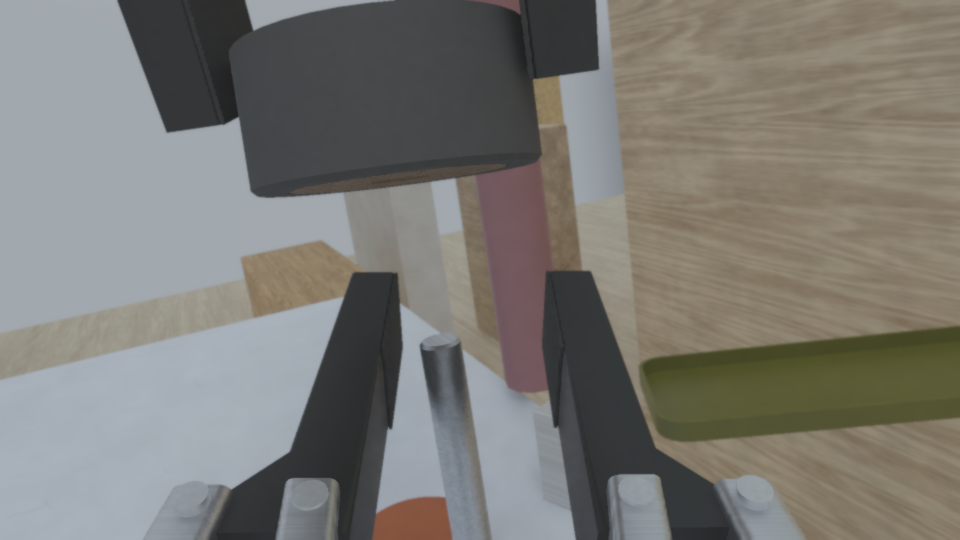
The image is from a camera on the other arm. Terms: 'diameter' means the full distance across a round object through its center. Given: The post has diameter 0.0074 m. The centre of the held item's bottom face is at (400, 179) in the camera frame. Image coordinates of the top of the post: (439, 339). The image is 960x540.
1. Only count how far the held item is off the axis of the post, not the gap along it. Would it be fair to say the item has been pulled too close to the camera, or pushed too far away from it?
pulled
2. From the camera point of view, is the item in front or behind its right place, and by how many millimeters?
In front, 10.5 mm
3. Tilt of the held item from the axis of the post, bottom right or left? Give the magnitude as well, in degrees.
2° left
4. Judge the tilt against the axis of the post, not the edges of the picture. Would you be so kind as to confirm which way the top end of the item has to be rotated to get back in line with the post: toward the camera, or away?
Toward
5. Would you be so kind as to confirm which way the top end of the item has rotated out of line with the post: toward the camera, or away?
Away
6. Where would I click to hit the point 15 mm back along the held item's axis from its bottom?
(386, 79)
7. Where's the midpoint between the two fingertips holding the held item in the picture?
(386, 90)
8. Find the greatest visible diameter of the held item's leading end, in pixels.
292
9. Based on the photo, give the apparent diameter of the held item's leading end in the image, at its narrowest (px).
16
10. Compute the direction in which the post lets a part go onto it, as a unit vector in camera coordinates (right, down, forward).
[0.14, 0.96, 0.25]
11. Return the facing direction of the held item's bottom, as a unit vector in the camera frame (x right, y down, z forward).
[0.13, 0.99, 0.09]
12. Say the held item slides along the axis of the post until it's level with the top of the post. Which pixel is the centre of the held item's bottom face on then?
(431, 362)
